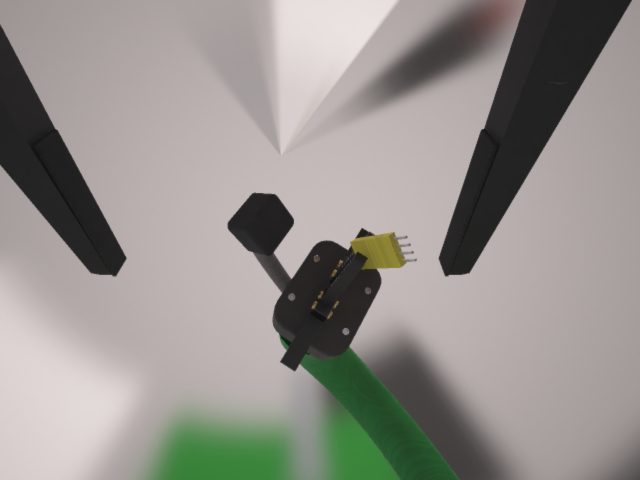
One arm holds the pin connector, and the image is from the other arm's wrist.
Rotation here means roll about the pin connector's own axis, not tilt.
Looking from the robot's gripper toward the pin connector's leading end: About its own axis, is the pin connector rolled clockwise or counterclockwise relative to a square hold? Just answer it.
Counterclockwise
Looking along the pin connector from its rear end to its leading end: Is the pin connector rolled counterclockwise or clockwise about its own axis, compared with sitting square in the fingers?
Counterclockwise
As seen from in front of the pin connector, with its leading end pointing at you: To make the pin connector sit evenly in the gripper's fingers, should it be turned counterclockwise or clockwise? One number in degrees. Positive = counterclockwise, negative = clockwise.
24
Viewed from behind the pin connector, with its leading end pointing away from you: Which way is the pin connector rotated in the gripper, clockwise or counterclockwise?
Counterclockwise
